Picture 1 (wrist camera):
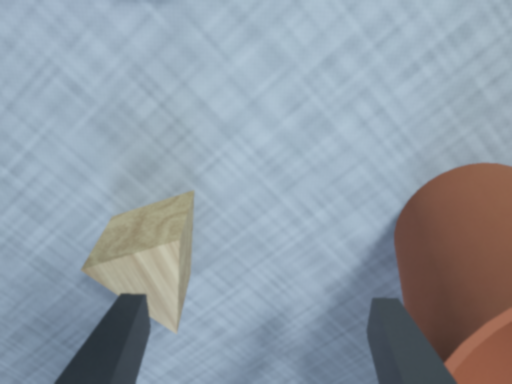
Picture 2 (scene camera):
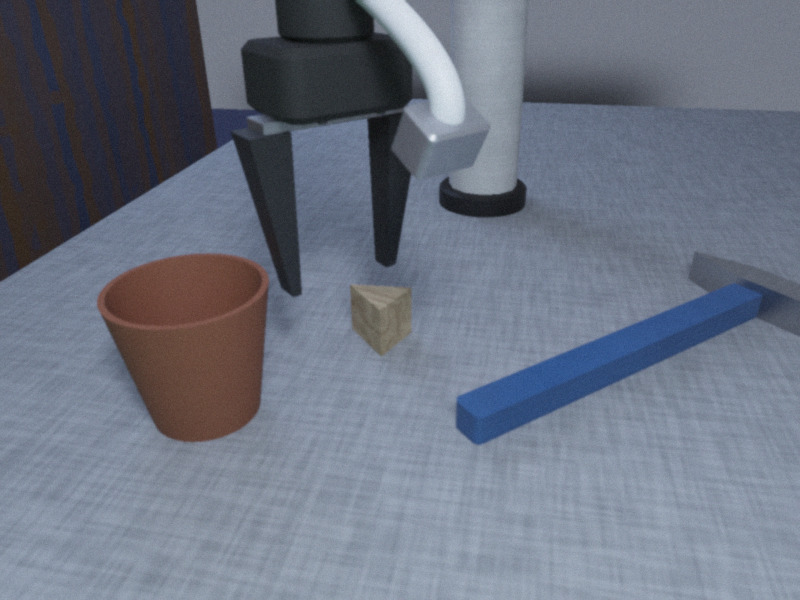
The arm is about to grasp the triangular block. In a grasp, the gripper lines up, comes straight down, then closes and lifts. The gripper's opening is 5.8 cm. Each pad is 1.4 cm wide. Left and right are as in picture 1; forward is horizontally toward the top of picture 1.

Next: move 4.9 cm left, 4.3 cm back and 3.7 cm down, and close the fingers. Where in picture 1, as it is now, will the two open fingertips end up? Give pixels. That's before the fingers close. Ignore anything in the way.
(56, 325) and (207, 328)

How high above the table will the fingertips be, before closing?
2.8 cm

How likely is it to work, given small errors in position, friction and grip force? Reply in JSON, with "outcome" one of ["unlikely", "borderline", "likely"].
{"outcome": "borderline"}

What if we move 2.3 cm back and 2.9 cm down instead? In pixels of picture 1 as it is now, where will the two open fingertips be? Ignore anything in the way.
(175, 300) and (343, 303)

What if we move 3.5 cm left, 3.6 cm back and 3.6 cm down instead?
(89, 313) and (244, 315)
